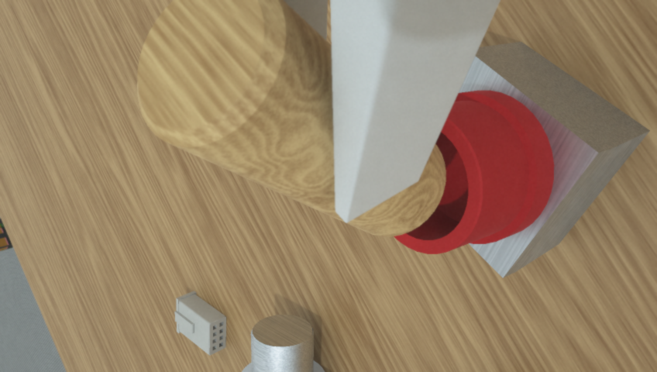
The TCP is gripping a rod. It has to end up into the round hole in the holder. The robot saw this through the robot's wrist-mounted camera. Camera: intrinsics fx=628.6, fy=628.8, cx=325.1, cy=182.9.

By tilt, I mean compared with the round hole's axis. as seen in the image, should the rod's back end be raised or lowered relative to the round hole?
it should be lowered.
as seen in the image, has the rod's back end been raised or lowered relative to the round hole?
it's been raised.
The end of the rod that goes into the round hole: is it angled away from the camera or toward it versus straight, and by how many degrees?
Away from the camera, 24.5°
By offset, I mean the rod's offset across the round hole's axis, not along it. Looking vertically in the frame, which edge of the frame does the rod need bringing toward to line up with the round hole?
The bottom edge
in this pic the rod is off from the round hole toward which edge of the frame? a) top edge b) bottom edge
a
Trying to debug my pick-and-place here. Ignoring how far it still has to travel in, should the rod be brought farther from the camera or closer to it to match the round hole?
Closer
